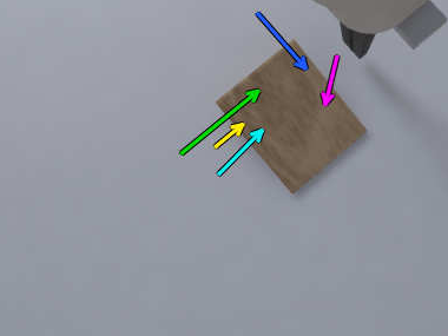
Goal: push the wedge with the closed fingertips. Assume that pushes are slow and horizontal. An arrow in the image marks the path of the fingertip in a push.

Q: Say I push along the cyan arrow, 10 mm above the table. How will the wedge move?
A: It slides along with almost no turn.
